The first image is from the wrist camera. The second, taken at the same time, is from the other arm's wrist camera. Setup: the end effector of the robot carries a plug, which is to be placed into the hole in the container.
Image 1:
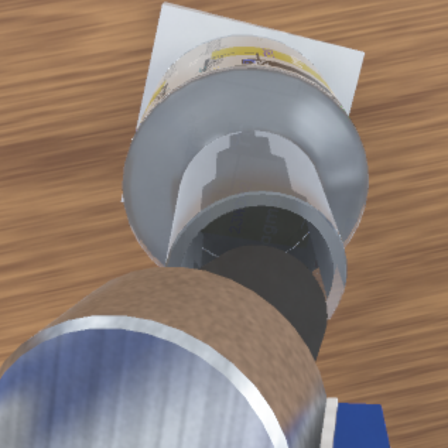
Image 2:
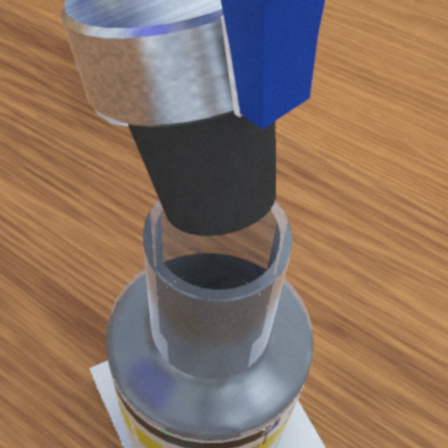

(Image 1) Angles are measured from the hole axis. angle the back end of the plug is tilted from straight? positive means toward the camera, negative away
+4°
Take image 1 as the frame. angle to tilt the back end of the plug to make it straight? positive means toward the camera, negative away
-4°
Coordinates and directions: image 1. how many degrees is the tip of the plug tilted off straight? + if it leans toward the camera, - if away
-4°
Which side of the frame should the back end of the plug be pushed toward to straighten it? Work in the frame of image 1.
Right
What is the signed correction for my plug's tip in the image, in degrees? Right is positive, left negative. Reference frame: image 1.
-22°
